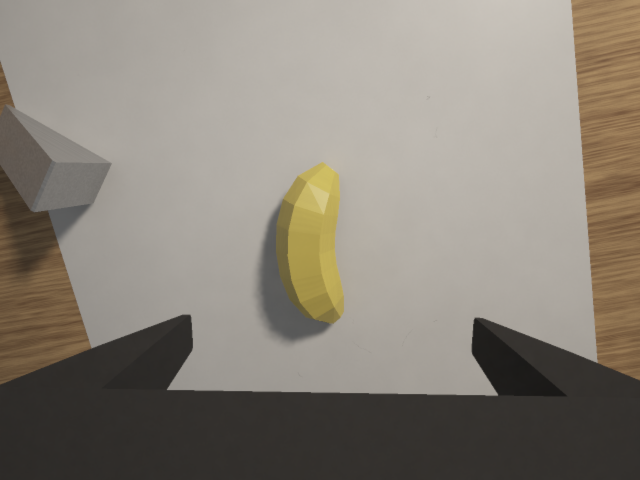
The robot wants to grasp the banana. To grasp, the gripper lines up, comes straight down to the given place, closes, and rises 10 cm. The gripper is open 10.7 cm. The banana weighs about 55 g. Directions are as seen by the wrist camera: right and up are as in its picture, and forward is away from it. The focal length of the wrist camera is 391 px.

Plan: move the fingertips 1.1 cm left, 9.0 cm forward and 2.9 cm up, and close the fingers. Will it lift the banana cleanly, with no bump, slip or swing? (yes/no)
yes
